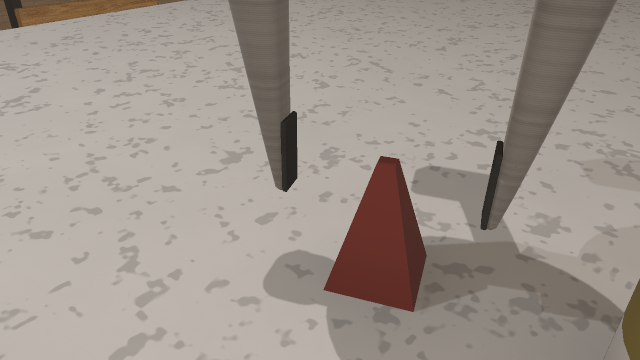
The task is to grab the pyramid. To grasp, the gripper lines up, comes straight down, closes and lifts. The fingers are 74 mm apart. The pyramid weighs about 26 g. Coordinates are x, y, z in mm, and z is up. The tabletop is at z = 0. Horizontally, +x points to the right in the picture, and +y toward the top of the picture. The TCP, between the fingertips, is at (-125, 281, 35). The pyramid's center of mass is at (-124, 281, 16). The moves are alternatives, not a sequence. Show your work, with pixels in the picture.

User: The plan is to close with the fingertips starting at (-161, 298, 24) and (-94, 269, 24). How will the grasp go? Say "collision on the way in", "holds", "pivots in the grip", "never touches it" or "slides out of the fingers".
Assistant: Open fingertips: (289, 200) and (466, 244)
Their height above the table: 24 mm
Way in: clear.
The fingers overlap it by 28 mm from their tips.
Width at the pads: 22 mm
Once gripped, the pads press on it about 15° from head-on.
Weight: about 26 g
Center of mass: (380, 241), 1 mm horizontally from the middle of where it's gripped
The pads can hold that.
Answer: holds

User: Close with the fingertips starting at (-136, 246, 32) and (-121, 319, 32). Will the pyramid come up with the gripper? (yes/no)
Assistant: Open fingertips: (358, 266) and (381, 162)
Their height above the table: 32 mm
Way in: clear.
The fingers overlap it by 21 mm from their tips.
Width at the pads: 18 mm
Once gripped, the pads press on it about 15° from head-on.
Weight: about 26 g
Center of mass: (380, 241), 4 mm horizontally from the middle of where it's gripped
The pads can hold that.
Answer: yes

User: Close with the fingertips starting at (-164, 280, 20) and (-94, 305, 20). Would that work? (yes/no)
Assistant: Open fingertips: (281, 234) and (441, 202)
Their height above the table: 20 mm
Way in: clear.
The fingers overlap it by 28 mm from their tips.
They meet a corner or a slope.
That's too steep for friction to hold.
Answer: no

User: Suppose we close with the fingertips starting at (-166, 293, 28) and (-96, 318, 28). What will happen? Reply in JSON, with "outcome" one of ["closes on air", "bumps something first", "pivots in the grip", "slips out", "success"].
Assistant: Open fingertips: (278, 199) and (433, 172)
Their height above the table: 28 mm
Way in: clear.
Between the pads: nothing. They close 5 mm to the side of it.
Answer: {"outcome": "closes on air"}

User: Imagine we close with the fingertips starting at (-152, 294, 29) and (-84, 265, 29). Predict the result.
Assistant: Open fingertips: (312, 195) and (497, 239)
Their height above the table: 29 mm
Way in: clear.
The fingers overlap it by 23 mm from their tips.
Width at the pads: 19 mm
Once gripped, the pads press on it about 15° from head-on.
Weight: about 26 g
Center of mass: (380, 241), 1 mm horizontally from the middle of where it's gripped
The pads can hold that.
Answer: It's held firmly, and lifts cleanly.
